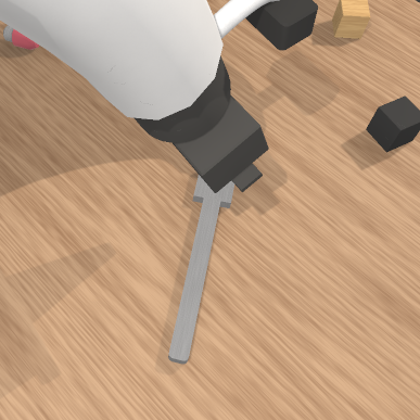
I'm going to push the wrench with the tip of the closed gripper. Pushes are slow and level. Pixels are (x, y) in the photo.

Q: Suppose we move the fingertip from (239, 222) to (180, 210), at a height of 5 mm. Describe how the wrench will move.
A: It slides, and turns counterclockwise by about 25° (seen from above).
